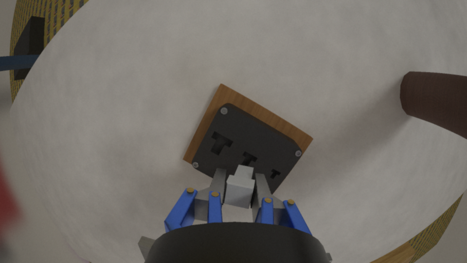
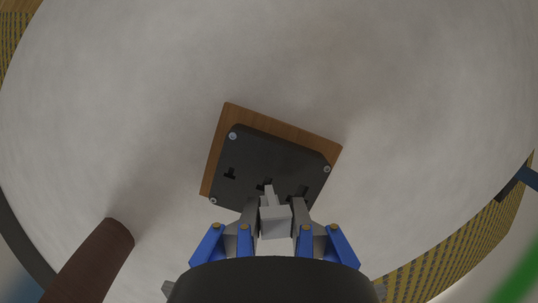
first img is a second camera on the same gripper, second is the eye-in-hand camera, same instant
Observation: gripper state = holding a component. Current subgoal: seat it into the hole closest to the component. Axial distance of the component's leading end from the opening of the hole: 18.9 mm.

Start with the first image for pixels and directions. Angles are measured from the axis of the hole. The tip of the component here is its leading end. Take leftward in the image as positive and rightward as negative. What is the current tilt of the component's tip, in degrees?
-6°
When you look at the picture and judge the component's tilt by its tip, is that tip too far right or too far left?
The tip is too far right.
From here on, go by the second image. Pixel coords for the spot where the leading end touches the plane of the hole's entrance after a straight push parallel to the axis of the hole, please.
x=268, y=180
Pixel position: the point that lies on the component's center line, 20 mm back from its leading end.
x=272, y=208
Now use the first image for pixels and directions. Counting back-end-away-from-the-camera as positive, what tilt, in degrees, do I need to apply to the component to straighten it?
5 degrees
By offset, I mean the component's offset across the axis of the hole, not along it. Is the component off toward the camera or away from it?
away
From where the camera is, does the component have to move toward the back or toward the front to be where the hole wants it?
front
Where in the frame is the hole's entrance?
x=247, y=160
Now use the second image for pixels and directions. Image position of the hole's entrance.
x=266, y=184
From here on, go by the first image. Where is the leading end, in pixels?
x=244, y=172
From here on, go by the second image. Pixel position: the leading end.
x=268, y=192
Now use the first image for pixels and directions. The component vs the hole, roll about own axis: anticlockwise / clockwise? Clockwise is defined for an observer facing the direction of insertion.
Anticlockwise
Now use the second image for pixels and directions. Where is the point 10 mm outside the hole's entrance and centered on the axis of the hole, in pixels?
x=266, y=190
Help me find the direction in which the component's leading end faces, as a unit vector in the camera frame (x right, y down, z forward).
[-0.13, -0.39, 0.91]
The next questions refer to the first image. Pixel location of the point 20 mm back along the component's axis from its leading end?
x=241, y=182
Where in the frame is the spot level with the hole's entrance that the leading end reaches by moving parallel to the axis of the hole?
x=245, y=163
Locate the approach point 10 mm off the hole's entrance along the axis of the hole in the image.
x=247, y=165
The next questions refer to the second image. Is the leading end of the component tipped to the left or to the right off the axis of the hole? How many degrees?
6 degrees left
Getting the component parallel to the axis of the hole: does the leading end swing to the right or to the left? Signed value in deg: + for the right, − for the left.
+6
